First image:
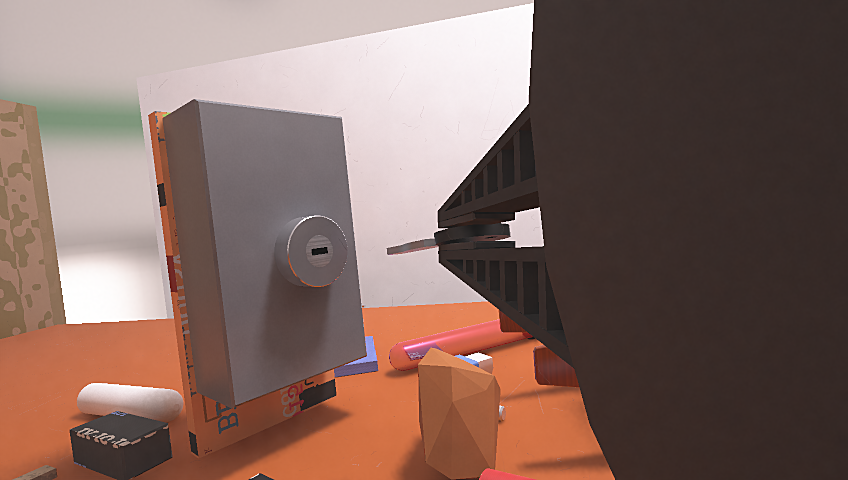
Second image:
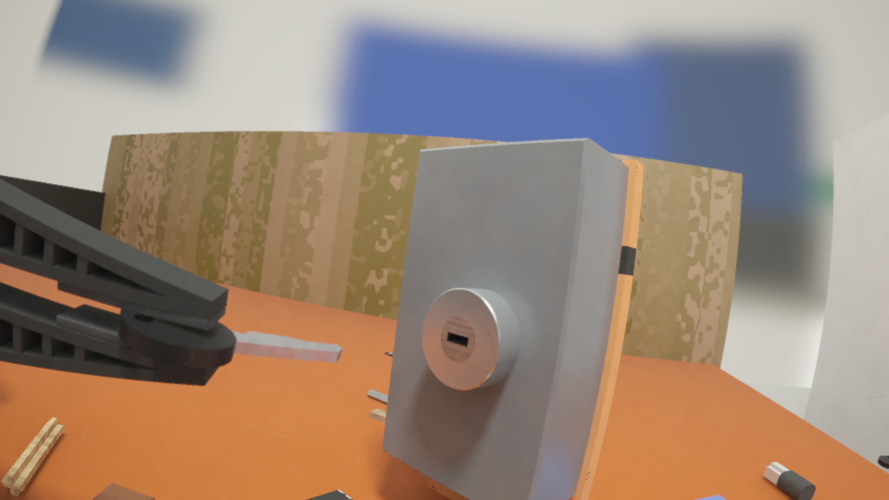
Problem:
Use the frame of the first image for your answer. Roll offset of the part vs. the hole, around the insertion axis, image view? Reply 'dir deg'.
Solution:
cw 7

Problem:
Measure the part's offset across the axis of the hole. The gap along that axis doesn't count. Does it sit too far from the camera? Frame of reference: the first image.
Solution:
Yes.

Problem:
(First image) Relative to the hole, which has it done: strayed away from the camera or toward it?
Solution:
away

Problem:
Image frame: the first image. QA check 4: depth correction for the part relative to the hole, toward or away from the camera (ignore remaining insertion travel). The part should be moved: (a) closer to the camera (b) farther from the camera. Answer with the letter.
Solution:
a

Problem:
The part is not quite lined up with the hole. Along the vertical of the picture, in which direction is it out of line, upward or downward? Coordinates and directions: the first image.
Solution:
Downward

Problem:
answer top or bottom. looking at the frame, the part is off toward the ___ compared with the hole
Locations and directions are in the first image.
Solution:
bottom

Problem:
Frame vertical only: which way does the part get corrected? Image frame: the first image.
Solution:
Toward the top

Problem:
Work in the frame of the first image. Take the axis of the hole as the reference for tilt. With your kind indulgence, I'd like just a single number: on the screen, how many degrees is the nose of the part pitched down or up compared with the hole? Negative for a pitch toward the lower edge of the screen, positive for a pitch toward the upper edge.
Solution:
-7°
